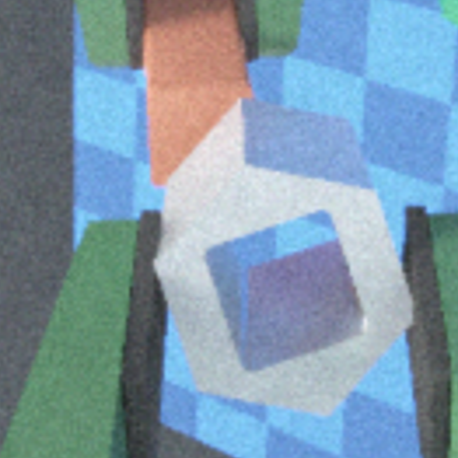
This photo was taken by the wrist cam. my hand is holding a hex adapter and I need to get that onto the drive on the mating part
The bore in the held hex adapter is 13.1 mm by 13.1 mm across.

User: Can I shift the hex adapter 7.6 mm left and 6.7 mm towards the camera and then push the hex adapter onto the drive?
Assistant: No. Tilt the hex adapter's rear end 2° right and 15° away from the camera, pivoting on its leading end. Roll it 16° clockwise, as seen from its rear end. Then make that move, and push it straight on.
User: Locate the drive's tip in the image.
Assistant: [201, 137]
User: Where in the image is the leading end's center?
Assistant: [276, 200]
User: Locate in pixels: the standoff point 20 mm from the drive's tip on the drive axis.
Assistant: [212, 228]
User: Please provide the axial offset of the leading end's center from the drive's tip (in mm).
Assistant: 5.7 mm
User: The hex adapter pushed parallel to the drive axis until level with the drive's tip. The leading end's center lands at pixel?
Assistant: [271, 175]
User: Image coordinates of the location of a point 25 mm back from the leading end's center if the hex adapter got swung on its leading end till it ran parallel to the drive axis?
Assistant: [302, 331]
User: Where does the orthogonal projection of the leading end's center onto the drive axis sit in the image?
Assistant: [204, 161]
